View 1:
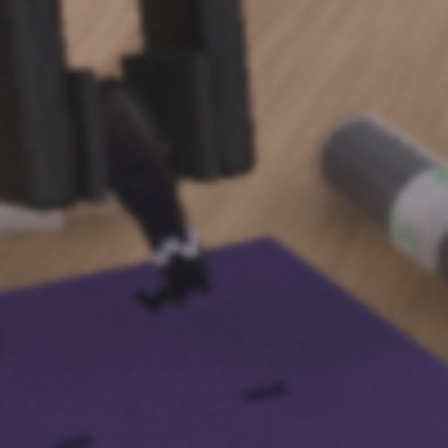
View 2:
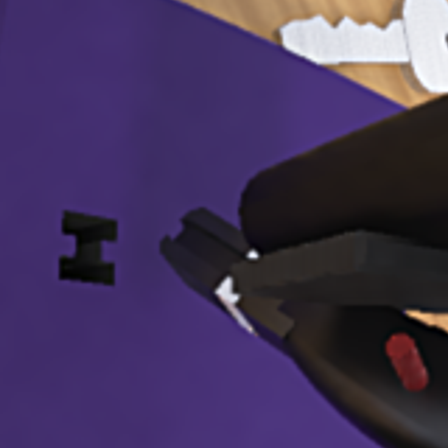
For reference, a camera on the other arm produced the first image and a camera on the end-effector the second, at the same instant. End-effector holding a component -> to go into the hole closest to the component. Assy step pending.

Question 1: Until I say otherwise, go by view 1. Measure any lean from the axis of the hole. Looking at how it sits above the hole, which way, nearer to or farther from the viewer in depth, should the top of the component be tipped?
Away from the viewer
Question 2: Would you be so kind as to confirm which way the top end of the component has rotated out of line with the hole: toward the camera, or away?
Toward
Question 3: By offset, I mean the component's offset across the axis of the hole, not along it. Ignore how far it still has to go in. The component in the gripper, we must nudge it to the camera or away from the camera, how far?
Away from the camera, 5.1 mm.
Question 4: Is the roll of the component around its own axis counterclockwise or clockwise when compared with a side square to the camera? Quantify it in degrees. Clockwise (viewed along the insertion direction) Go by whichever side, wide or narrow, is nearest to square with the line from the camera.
Can't tell exactly from this view: somewhere between 45 degrees clockwise and 7 degrees counterclockwise. A closer look or another angle would help.
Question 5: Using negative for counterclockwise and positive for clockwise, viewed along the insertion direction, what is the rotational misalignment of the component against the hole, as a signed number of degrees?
+28°
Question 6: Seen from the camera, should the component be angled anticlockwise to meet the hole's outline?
Yes
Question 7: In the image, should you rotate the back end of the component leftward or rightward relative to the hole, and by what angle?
Rightward, 21°
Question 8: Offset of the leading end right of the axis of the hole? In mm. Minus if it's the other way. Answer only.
+5.0
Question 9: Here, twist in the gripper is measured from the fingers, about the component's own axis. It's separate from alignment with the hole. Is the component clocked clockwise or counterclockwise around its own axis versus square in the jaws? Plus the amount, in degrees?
clockwise, 26 degrees
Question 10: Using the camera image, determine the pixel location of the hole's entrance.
(160, 299)
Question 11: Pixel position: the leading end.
(194, 286)
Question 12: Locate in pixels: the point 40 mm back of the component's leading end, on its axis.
(103, 92)
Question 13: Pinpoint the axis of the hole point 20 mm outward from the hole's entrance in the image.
(169, 178)
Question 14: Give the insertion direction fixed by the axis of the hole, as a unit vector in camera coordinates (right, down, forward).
[-0.06, 0.89, 0.46]
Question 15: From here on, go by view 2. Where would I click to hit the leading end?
(181, 238)
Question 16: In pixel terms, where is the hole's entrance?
(88, 248)
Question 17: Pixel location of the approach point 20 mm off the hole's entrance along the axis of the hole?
(237, 223)
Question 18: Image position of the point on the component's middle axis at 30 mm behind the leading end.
(428, 402)
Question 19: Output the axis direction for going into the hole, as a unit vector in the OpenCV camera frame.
[-0.80, -0.02, 0.60]
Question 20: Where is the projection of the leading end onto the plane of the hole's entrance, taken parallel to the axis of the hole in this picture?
(146, 244)
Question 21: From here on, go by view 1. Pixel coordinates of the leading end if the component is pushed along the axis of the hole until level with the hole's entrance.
(191, 318)
